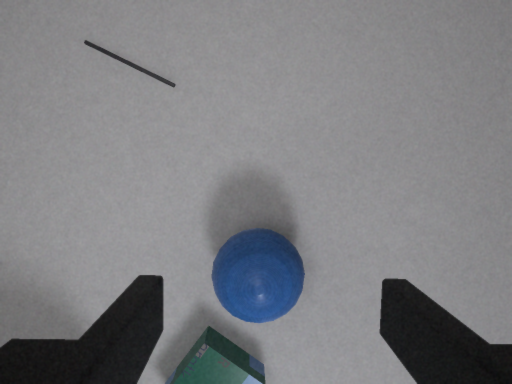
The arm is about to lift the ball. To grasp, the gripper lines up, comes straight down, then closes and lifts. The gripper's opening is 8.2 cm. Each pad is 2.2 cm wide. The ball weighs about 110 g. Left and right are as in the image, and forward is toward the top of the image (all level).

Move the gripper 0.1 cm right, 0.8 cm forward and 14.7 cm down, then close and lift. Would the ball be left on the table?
Yes

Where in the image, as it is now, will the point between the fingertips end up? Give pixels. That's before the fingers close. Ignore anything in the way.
(261, 221)

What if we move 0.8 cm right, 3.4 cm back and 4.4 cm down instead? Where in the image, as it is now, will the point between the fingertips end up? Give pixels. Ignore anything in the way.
(283, 336)
